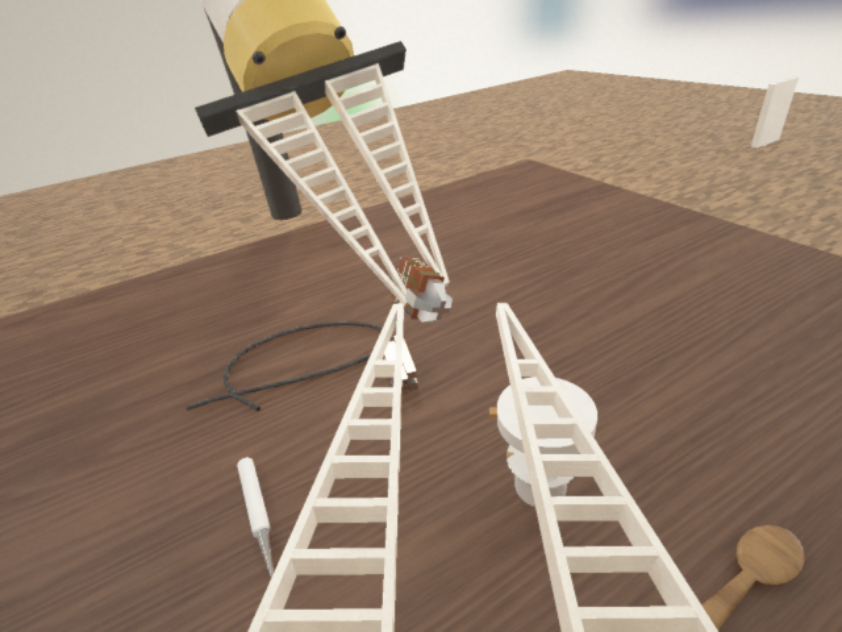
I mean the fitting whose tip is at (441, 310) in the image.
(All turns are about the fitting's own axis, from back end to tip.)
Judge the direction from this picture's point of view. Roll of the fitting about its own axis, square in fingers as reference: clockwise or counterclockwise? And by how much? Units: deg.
clockwise, 31°
